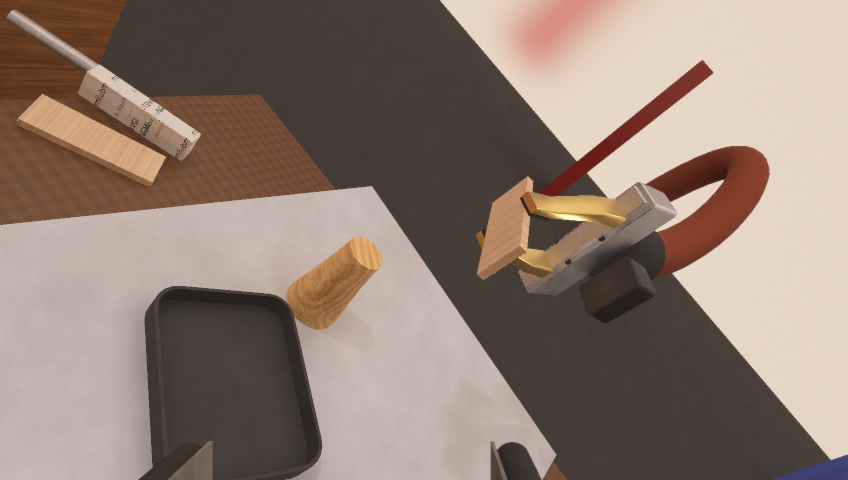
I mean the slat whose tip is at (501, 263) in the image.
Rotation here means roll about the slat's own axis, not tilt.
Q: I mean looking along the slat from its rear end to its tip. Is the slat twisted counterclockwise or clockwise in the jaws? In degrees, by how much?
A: 4° counterclockwise
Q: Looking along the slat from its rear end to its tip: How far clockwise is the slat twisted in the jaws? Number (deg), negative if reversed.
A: -4
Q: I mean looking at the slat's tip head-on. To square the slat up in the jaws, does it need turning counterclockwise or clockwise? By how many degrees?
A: 4° counterclockwise
